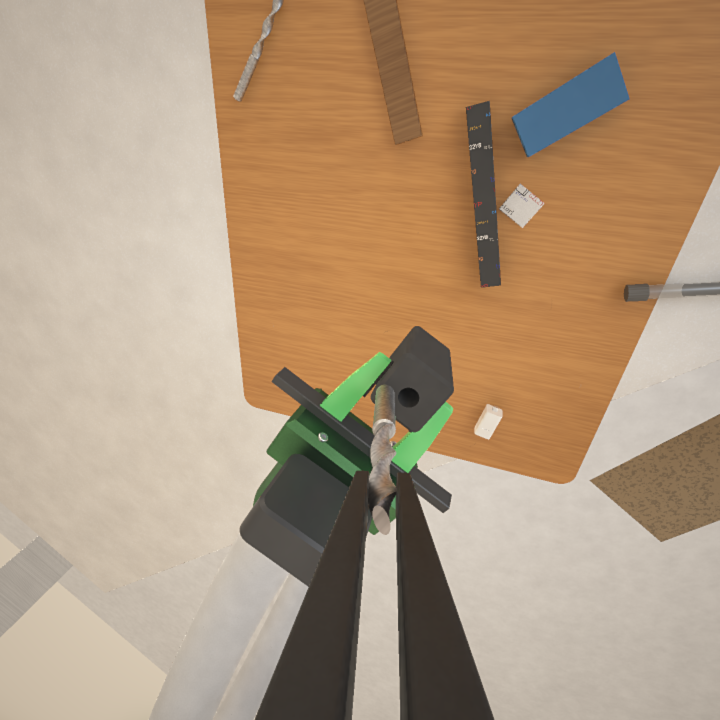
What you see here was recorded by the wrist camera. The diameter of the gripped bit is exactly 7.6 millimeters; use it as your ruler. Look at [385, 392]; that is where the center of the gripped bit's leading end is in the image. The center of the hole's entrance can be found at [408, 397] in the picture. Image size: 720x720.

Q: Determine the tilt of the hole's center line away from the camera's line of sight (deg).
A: 21 deg

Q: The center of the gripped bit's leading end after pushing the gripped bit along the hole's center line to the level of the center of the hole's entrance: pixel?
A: [385, 391]

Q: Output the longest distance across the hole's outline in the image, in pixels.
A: 21 px

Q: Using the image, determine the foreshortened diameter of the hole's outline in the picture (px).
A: 20 px

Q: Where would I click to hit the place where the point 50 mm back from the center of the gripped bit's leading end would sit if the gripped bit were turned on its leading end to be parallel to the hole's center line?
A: [362, 448]

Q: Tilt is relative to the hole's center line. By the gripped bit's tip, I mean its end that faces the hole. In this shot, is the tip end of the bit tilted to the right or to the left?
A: It's tilted to the left.

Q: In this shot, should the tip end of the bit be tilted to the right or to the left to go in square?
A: It should be tilted to the right.

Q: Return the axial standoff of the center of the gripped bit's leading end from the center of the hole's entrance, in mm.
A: 1 mm

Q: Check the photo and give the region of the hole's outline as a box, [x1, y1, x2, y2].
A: [397, 387, 419, 407]

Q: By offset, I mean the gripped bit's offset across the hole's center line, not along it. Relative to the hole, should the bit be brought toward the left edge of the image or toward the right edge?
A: It should be brought toward the right edge.

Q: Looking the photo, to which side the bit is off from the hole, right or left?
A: Left

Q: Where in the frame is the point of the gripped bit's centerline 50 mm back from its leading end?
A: [383, 449]
